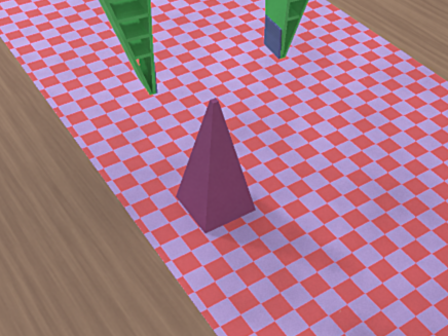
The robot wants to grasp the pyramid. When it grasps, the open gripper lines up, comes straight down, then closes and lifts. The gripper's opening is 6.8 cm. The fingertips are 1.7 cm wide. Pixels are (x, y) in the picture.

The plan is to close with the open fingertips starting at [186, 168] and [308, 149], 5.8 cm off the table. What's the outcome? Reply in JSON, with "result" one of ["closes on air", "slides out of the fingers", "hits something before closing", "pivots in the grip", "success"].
{"result": "closes on air"}
